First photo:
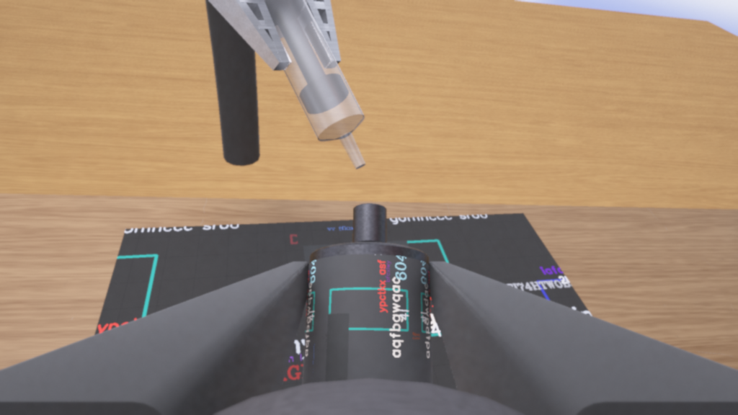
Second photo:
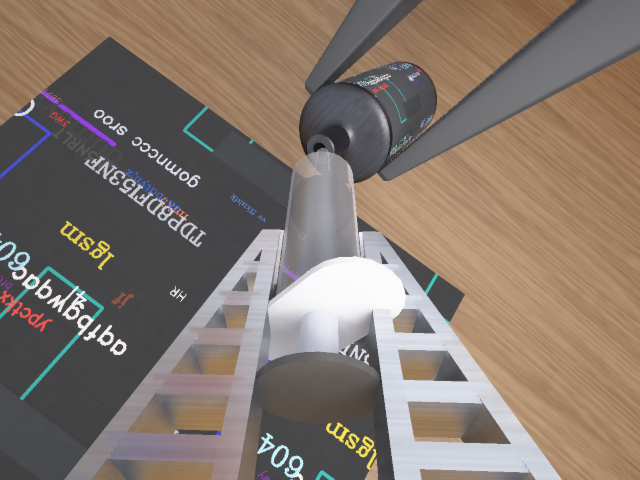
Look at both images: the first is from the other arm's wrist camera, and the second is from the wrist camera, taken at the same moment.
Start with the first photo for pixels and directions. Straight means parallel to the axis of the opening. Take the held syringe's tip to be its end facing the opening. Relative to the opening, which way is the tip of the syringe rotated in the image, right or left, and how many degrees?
Right, 27 degrees

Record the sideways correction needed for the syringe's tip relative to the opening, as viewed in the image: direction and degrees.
Left, 27°

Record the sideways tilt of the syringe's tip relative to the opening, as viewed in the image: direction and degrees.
Right, 27°

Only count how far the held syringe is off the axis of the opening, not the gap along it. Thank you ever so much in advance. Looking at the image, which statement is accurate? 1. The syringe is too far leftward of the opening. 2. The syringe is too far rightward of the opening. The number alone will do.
1

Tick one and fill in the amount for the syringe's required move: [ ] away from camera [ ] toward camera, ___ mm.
Away from camera, 8.3 mm

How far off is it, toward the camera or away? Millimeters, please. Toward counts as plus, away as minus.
+8.3 mm

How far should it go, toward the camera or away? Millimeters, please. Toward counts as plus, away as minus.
-8.3 mm

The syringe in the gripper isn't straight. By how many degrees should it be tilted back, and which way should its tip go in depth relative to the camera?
12°, tip toward the camera

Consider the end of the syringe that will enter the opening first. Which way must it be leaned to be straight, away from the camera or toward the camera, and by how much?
Toward the camera, 12°
